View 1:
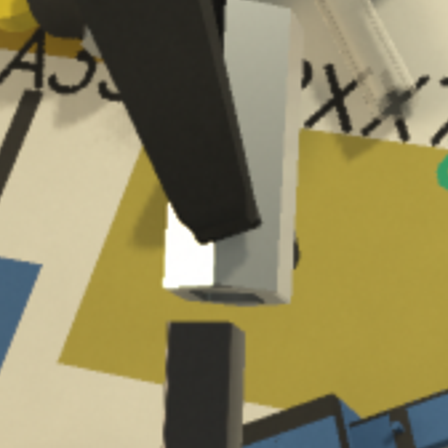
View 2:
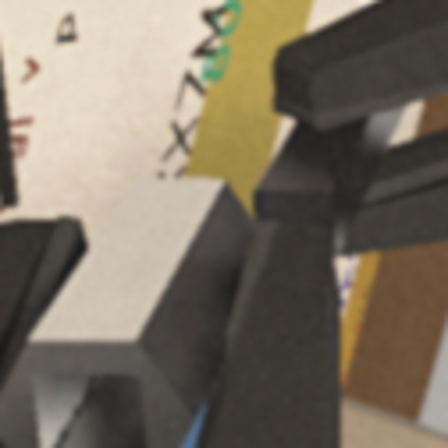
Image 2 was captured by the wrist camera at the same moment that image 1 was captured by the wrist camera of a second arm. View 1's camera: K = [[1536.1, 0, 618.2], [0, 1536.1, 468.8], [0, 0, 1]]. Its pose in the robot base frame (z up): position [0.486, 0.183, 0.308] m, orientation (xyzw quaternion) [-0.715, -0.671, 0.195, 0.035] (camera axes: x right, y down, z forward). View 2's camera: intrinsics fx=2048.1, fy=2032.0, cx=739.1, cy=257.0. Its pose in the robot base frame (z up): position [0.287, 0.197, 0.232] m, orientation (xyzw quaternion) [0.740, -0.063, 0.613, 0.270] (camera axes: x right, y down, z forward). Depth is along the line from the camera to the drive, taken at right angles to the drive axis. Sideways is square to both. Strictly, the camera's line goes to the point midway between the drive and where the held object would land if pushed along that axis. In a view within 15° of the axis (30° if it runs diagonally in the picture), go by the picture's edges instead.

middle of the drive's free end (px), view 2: (294, 227)
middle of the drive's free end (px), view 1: (207, 327)
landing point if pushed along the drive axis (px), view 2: (202, 223)
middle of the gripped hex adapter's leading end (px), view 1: (228, 297)
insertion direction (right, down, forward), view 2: [0.01, -0.41, 0.91]
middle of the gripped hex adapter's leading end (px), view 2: (188, 246)

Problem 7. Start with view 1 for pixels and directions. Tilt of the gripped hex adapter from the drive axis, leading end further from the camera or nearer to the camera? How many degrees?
3° further

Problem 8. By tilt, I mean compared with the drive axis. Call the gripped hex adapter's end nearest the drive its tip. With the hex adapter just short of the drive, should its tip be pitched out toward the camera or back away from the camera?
Out toward the camera
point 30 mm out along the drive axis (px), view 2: (200, 403)

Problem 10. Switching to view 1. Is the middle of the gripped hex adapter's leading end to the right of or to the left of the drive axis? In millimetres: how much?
2.0 mm right

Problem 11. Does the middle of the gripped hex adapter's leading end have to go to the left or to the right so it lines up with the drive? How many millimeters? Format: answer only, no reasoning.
2.0 mm left
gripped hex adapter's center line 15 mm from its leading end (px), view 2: (143, 326)
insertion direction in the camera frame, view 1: [-0.01, 1.00, -0.10]

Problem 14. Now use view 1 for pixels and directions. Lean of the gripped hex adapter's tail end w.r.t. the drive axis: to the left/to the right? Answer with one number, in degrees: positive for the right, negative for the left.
1

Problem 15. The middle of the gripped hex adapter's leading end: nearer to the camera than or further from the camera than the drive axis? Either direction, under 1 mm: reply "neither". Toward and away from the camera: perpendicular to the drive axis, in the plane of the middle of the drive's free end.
further

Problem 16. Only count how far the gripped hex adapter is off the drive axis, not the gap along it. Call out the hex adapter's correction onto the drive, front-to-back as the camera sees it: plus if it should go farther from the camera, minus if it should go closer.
-7.0 mm
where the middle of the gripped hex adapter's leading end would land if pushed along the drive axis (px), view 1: (227, 340)
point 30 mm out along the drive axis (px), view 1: (218, 35)
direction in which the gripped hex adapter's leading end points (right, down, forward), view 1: [-0.04, 1.00, -0.05]

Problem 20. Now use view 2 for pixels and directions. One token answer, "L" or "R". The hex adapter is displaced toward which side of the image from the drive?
L

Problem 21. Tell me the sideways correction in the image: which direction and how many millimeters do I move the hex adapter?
Right, 6.3 mm
